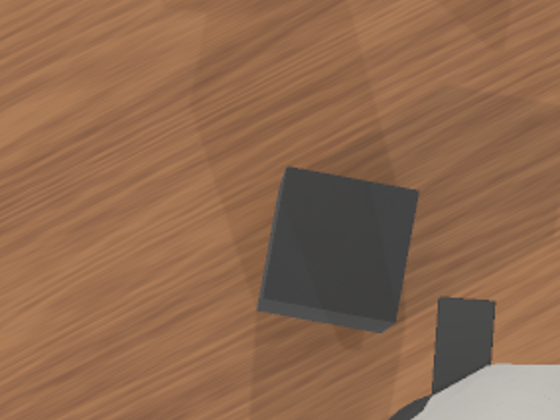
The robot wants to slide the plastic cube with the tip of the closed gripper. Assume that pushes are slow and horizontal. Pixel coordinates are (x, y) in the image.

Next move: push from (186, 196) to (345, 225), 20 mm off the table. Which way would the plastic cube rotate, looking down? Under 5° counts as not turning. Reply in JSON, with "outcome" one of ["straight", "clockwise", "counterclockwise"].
{"outcome": "clockwise"}
